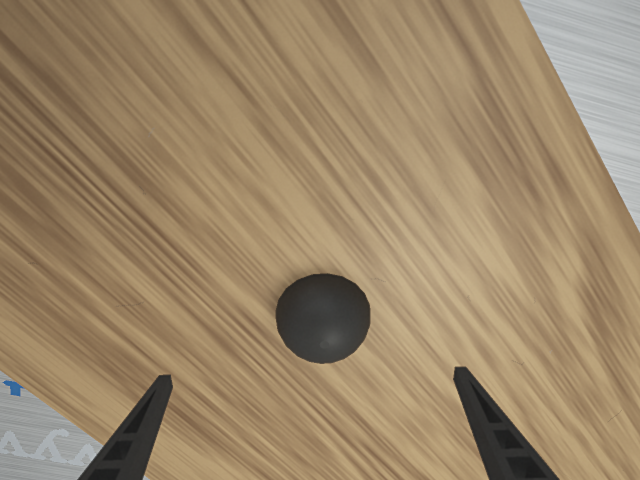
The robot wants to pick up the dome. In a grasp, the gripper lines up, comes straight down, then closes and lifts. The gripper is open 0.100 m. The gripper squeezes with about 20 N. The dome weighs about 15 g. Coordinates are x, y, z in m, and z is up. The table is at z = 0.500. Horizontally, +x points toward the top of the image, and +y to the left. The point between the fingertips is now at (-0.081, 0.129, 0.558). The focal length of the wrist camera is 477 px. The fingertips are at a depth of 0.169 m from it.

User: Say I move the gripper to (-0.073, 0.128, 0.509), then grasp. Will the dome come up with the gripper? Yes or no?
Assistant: No

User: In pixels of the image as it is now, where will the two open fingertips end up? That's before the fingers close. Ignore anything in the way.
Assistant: (200, 288) and (427, 282)

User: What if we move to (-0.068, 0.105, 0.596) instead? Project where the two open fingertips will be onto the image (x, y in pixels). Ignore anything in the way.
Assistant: (219, 438) and (586, 428)

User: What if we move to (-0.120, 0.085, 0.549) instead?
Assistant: (300, 436) and (543, 429)
